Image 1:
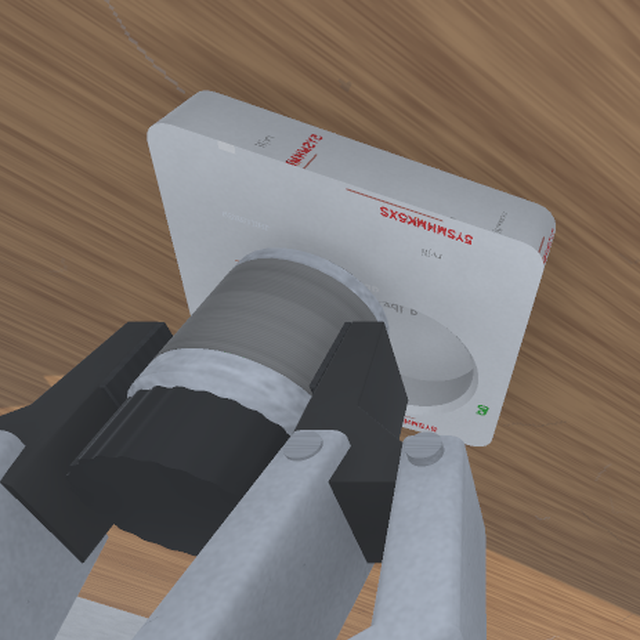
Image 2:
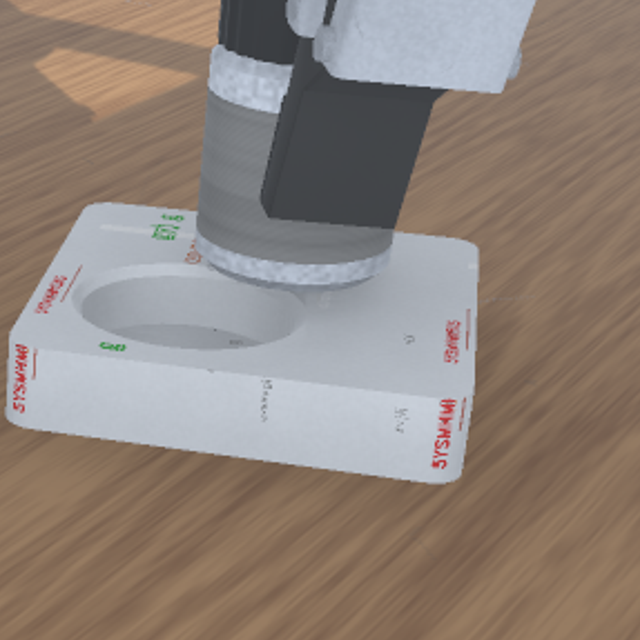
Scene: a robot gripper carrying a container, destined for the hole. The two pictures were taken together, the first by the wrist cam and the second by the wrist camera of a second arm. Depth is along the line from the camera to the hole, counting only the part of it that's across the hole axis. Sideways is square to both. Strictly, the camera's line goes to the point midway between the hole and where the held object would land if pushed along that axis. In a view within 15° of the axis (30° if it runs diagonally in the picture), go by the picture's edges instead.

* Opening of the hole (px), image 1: (398, 363)
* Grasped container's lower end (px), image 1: (316, 305)
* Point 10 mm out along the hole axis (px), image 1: (381, 398)
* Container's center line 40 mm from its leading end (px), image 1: (199, 480)
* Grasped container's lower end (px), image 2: (290, 262)
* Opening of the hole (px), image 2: (187, 304)
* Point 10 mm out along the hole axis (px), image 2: (193, 240)
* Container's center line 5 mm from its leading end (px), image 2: (293, 231)
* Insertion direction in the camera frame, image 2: [-0.01, 0.92, 0.40]
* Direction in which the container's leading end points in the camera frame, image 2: [-0.01, 0.92, 0.40]
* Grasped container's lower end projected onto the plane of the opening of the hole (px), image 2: (288, 278)
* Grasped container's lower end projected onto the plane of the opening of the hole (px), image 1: (322, 296)

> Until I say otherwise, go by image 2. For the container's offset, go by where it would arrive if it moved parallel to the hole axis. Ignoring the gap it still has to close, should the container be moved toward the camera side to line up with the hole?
Yes

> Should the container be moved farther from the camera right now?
No

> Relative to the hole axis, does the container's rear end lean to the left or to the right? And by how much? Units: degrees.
0°

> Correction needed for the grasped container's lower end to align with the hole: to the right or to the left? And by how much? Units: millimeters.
Left, 14 mm

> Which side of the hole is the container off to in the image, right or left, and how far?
Right, 14 mm
